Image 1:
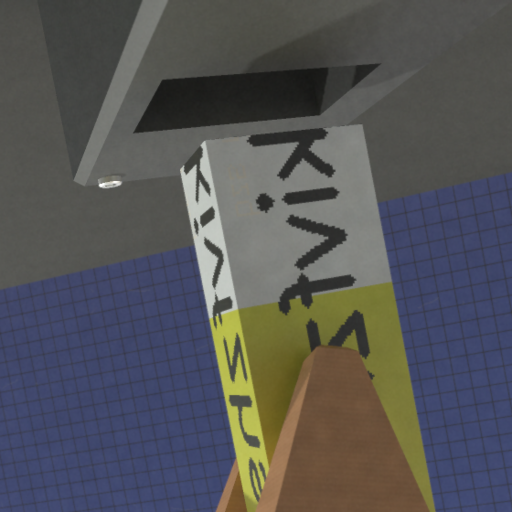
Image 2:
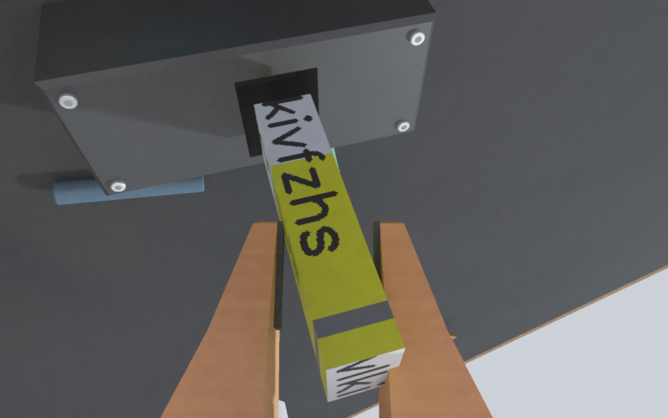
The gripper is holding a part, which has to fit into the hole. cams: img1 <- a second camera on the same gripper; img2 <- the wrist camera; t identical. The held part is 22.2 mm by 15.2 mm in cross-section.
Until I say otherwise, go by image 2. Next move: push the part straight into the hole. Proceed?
Yes. It's lined up and straight, so push it straight in.

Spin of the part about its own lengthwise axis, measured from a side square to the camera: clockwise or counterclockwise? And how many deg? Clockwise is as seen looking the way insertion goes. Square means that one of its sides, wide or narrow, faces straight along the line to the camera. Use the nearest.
8° clockwise
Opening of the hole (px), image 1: [251, 99]
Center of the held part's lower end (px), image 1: [268, 147]
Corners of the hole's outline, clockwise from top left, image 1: [162, 79], [381, 63], [319, 115], [132, 133]
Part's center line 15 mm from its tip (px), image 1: [288, 252]
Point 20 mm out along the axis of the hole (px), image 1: [278, 241]
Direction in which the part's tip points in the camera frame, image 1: [-0.19, -0.98, -0.03]
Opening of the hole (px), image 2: [281, 115]
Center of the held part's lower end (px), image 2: [285, 129]
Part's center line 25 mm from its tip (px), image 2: [307, 197]
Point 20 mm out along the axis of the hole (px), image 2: [297, 166]
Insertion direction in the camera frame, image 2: [-0.28, -0.78, 0.56]
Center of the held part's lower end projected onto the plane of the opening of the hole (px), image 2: [280, 112]
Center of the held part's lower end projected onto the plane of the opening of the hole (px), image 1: [259, 99]
